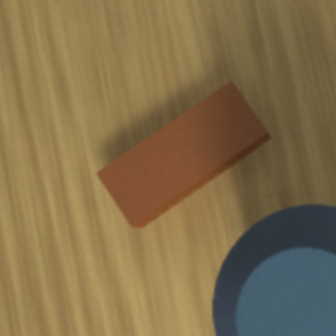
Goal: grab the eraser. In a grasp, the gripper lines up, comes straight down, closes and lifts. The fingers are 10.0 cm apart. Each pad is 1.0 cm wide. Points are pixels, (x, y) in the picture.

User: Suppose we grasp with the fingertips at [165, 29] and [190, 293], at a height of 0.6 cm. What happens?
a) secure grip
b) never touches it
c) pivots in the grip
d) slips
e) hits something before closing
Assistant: a
